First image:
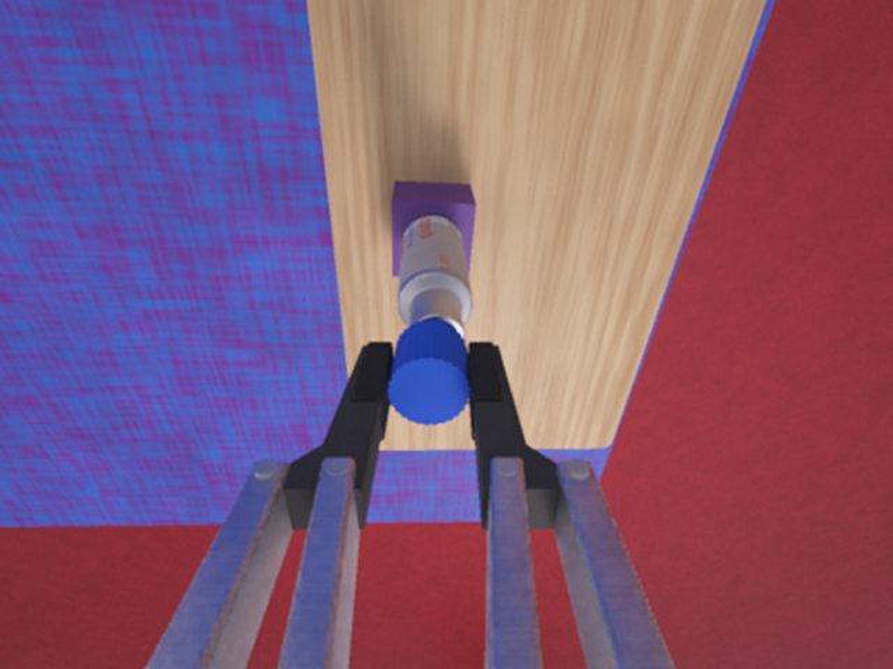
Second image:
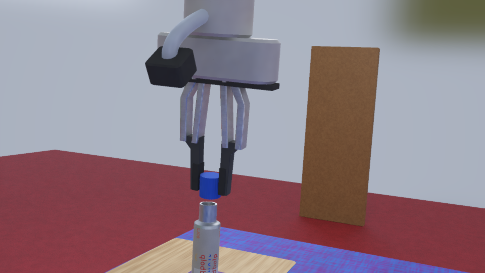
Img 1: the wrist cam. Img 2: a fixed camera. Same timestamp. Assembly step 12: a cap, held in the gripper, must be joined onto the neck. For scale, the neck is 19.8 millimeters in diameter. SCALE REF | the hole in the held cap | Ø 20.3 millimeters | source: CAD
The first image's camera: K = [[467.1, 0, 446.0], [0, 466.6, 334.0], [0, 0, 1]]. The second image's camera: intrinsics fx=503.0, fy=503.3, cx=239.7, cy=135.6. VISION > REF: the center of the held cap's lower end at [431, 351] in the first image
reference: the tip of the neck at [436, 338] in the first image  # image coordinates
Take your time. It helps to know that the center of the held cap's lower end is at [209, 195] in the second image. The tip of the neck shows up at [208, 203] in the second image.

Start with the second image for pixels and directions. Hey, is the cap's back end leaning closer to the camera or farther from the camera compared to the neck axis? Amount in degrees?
closer, 7 degrees
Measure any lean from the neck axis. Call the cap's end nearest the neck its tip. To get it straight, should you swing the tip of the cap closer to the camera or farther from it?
closer
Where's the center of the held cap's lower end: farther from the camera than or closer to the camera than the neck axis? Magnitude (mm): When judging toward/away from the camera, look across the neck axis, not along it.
closer, 2.4 mm
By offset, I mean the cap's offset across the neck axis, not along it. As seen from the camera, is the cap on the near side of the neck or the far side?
near
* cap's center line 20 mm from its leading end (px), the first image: [429, 385]
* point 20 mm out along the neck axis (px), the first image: [438, 375]
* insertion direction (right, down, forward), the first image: [-0.04, -0.57, 0.82]
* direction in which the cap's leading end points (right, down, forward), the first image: [0.00, -0.48, 0.88]
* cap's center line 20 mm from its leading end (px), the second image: [210, 178]
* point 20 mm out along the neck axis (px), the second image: [209, 185]
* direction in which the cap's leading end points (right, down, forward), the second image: [-0.06, 0.97, 0.22]
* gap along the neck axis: 9.4 mm
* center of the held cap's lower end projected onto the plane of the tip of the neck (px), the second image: [209, 204]
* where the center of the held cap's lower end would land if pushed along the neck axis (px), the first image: [430, 334]
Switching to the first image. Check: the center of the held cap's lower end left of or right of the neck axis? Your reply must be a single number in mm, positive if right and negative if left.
-2.1
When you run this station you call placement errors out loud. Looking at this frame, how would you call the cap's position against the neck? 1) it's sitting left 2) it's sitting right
1
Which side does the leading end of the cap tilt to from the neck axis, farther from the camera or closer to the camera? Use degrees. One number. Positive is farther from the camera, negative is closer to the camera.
7
